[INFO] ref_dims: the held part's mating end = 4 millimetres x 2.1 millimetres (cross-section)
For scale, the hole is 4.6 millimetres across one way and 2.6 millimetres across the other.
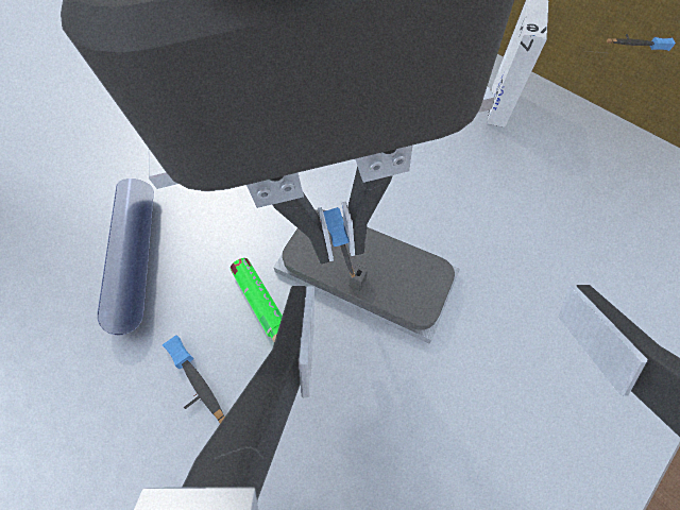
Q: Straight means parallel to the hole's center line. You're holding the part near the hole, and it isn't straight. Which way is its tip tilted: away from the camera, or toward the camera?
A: away
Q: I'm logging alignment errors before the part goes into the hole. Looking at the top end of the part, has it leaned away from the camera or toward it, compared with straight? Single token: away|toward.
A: toward
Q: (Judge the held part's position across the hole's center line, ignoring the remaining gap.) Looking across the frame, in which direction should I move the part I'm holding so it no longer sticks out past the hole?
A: To the right.
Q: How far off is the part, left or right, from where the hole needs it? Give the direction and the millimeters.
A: 3.5 mm left
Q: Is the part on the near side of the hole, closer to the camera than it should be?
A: Yes
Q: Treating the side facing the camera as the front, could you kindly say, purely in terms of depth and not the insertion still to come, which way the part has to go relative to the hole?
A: Toward the back
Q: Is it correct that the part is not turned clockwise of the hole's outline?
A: Yes
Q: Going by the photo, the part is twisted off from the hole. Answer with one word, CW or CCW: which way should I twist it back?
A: CW
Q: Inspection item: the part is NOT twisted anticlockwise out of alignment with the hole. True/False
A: False
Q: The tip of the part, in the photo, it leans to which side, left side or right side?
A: right
